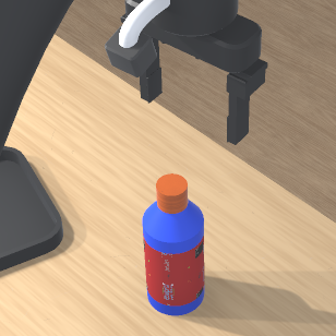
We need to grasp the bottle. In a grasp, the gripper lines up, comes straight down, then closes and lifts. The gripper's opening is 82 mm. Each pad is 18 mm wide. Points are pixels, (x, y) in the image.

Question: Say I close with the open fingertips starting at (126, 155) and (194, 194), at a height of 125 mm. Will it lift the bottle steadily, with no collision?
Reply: No.
